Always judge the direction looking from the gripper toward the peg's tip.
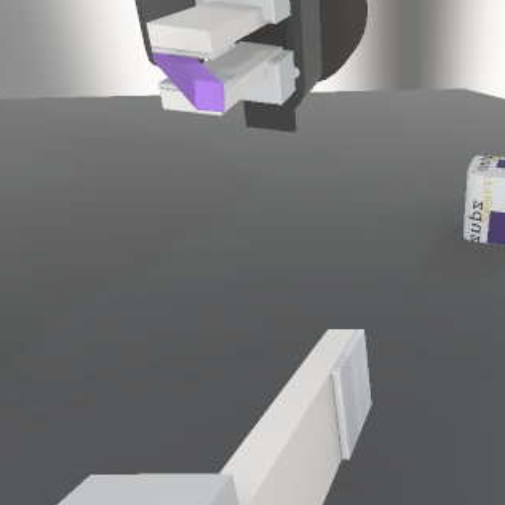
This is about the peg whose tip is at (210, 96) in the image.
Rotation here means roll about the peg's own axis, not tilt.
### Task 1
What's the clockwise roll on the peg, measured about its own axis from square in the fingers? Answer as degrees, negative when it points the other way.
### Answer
-6.7
